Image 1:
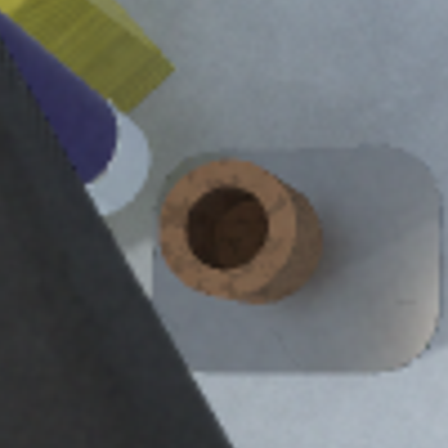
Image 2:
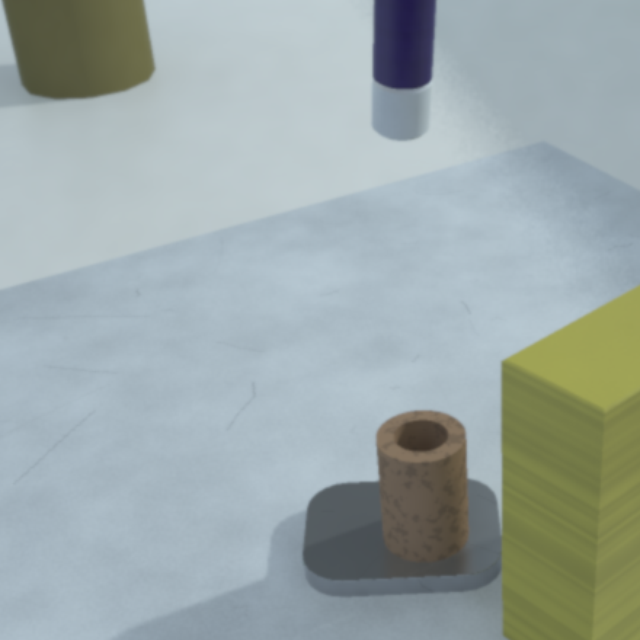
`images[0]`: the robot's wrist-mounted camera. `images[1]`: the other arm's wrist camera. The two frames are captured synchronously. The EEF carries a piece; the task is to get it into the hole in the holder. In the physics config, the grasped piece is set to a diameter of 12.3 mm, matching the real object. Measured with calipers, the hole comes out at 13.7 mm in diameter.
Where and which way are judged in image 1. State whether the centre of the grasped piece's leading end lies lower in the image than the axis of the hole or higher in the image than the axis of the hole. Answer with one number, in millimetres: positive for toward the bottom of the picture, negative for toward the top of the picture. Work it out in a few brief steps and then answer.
Leading end at (101, 166), hole at (226, 228)
Gap along the axis ≈ 79.4 mm
Pushed straight in, it lands at (232, 224)
Its miss has a component of 3.3 px toward the top of the picture
Scale that way ≈ 6.13 px/mm
Offset = 3.3 / 6.13 = 0.5 mm
Final answer: -0.5
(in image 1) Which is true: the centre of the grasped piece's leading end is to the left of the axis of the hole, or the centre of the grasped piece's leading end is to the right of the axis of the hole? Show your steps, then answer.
Leading end at (101, 166), hole at (226, 228)
Gap along the axis ≈ 79.4 mm
Pushed straight in, it lands at (232, 224)
Its miss has a component of 6.5 px to the right
Scale that way ≈ 6.14 px/mm
Offset = 6.5 / 6.14 = 1.1 mm
Final answer: Right
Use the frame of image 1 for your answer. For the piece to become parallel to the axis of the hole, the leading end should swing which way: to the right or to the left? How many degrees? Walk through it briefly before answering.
Leading end at (101, 166)
10 mm back along its center line: (71, 143)
If it were straight, that would be at (77, 155)
The difference has a component of 6.4 px to the left
At about 8.83 px/mm, that's 6.4 / 8.83 = 0.7 mm
Its back end leans asin(0.7 / 10) = 4° that way, so its leading end points to the right
Final answer: Left, 4°
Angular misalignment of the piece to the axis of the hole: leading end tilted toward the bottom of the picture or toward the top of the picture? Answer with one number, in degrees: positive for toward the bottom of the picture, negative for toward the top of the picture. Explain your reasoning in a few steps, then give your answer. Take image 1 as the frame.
Leading end at (101, 166)
10 mm back along its center line: (71, 143)
If it were straight, that would be at (77, 155)
The difference has a component of 12.4 px toward the top of the picture
At about 8.95 px/mm, that's 12.4 / 8.95 = 1.4 mm
Its back end leans asin(1.4 / 10) = 8° that way, so its leading end points toward the bottom of the picture
Final answer: 8
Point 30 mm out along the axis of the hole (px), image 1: (186, 211)
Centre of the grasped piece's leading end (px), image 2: (400, 128)
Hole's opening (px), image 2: (421, 435)
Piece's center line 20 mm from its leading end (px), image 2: (403, 37)
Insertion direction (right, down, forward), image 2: [0.04, 0.83, 0.56]
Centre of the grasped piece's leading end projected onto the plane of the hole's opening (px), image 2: (416, 437)
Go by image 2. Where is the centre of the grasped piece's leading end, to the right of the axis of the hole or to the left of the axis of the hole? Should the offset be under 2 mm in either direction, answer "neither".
neither
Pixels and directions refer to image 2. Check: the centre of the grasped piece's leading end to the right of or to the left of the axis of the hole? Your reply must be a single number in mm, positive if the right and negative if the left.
-1.0
